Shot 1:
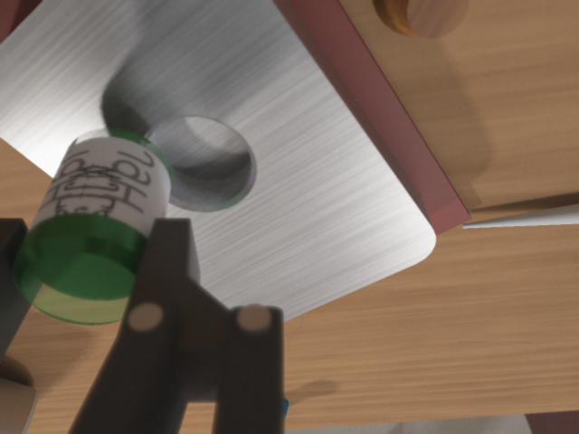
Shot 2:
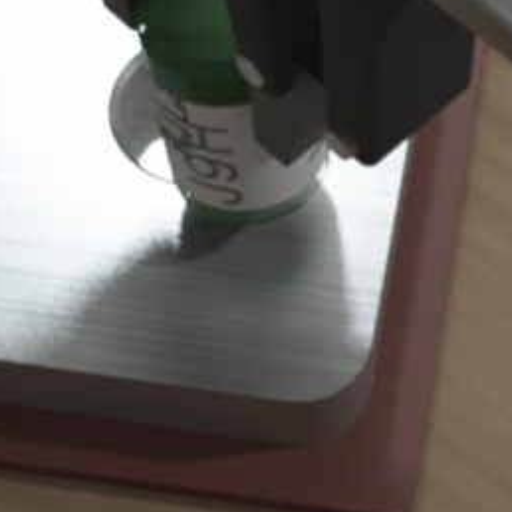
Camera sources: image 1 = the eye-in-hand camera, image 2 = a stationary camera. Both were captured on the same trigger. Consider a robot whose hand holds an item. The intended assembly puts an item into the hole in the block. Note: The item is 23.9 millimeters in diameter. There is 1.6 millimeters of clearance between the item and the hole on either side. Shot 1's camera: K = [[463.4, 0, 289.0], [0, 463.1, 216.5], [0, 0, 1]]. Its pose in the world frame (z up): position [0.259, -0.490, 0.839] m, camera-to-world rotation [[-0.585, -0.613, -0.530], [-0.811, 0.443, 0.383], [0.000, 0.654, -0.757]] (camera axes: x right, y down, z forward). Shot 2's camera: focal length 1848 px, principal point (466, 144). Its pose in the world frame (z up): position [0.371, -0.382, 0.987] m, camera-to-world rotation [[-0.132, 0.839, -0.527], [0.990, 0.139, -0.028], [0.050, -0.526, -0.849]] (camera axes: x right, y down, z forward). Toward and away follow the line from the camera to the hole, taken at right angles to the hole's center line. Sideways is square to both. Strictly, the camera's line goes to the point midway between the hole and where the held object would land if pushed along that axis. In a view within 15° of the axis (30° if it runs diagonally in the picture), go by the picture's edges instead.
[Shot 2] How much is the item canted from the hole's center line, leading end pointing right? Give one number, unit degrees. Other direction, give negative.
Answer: 3

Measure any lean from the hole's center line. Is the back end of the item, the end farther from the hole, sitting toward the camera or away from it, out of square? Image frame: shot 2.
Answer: Away from it

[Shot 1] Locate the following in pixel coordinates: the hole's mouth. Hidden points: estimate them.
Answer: (198, 167)

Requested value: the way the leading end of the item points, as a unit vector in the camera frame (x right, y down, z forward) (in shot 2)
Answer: [0.01, 0.59, 0.81]

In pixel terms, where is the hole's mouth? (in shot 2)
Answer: (203, 105)

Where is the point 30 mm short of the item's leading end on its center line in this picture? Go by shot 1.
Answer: (92, 261)

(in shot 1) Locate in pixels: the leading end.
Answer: (120, 168)

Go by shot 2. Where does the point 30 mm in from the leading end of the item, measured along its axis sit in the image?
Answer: (228, 36)

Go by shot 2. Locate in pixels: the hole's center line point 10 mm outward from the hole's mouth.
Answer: (198, 69)

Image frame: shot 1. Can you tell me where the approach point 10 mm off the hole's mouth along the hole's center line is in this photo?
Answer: (191, 191)

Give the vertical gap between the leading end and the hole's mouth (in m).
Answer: 0.0071 m

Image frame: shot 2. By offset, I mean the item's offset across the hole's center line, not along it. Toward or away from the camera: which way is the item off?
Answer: Toward the camera

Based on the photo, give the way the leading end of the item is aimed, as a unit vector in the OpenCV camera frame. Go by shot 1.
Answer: [-0.10, -0.66, 0.74]

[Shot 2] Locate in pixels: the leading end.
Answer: (251, 165)

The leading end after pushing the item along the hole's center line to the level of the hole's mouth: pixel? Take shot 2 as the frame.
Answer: (253, 189)

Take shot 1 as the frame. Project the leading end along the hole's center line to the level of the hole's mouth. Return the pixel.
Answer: (128, 151)
